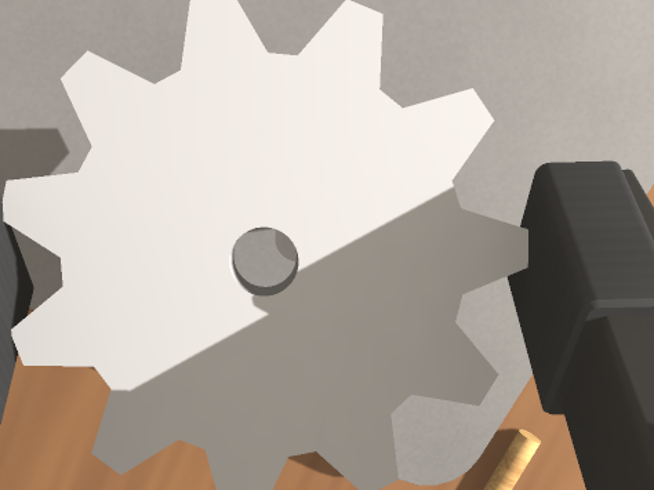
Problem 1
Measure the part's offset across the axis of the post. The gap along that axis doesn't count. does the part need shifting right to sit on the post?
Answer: yes
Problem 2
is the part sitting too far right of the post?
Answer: no
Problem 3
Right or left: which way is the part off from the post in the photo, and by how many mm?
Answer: Left, 4.0 mm
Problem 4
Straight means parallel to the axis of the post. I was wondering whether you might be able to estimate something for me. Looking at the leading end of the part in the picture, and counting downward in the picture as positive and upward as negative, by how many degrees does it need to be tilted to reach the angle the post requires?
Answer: -9°
